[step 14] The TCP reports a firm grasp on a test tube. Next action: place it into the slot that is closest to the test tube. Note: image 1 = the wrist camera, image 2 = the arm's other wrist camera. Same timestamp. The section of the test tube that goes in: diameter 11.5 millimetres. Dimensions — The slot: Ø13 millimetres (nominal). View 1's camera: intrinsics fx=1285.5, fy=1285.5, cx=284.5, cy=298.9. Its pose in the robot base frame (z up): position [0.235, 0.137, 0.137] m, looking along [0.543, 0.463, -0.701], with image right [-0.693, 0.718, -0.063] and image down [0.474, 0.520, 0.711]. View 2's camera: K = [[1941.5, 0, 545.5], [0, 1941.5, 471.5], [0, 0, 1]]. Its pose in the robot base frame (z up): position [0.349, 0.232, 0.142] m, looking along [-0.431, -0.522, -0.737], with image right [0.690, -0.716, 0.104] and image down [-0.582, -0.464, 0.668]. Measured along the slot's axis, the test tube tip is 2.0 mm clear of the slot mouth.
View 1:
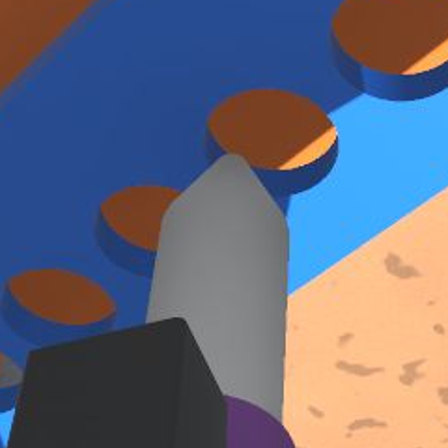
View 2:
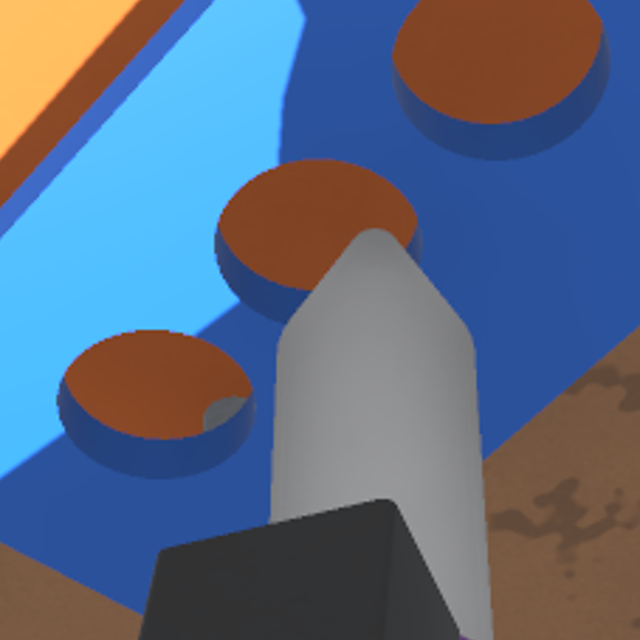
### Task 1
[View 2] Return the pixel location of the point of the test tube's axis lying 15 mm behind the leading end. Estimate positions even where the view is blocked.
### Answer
(376, 414)

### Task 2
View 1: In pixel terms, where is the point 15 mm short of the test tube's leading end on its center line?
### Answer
(221, 269)

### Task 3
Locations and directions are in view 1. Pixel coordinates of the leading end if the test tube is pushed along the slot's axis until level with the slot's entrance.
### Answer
(233, 152)

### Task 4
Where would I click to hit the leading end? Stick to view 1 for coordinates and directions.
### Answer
(232, 165)

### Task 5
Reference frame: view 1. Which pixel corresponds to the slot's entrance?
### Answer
(270, 144)

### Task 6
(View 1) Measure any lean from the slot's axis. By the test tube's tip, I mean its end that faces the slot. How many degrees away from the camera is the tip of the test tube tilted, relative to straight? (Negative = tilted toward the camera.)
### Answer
3°

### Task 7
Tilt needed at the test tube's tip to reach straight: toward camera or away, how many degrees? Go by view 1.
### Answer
Toward, 3°

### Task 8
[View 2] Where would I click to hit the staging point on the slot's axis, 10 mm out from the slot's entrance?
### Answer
(322, 345)

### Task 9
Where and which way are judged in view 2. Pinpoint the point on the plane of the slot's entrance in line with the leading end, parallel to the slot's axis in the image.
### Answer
(373, 228)

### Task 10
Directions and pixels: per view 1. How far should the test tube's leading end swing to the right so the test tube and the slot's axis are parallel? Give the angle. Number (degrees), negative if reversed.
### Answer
+2

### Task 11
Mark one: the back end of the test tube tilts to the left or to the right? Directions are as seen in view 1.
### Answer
right

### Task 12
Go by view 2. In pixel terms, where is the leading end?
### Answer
(375, 247)

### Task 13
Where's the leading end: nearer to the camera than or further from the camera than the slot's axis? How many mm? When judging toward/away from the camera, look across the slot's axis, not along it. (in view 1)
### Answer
2 mm further

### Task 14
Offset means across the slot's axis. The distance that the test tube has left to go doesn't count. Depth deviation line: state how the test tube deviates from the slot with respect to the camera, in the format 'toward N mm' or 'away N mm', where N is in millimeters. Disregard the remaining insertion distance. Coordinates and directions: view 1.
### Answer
away 2 mm

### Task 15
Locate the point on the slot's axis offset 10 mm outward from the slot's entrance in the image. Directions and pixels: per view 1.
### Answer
(262, 214)

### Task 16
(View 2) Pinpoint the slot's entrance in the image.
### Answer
(319, 247)

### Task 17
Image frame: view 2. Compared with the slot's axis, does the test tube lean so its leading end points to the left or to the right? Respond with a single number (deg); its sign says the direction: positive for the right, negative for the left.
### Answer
+2

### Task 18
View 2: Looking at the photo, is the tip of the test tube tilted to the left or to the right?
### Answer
To the right.
